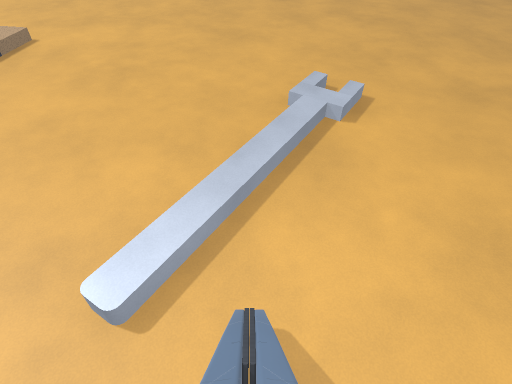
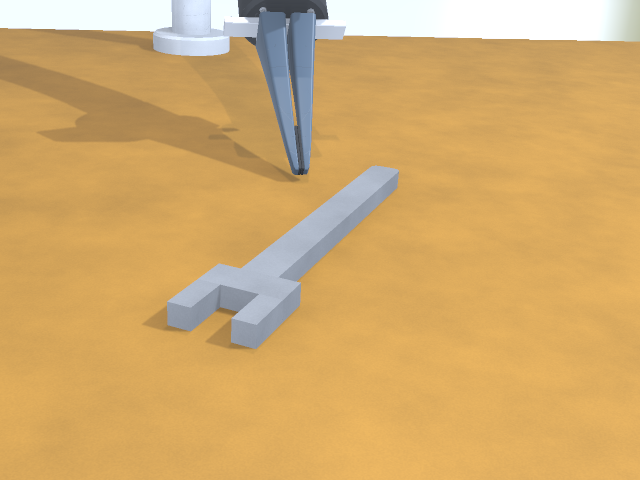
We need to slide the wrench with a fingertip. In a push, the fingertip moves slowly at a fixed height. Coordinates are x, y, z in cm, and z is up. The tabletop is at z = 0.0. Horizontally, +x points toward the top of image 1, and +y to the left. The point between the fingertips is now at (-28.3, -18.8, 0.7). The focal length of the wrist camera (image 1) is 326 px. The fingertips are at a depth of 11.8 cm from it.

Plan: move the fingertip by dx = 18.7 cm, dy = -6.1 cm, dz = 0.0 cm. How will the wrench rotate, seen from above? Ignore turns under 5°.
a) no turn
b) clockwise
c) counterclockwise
c

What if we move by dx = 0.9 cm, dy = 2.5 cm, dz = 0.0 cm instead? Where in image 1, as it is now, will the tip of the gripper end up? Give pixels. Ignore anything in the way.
(183, 294)

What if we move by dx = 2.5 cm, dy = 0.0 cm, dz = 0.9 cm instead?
(250, 248)

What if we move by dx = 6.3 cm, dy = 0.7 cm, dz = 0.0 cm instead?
(237, 197)

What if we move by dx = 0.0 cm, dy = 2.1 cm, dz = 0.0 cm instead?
(191, 318)
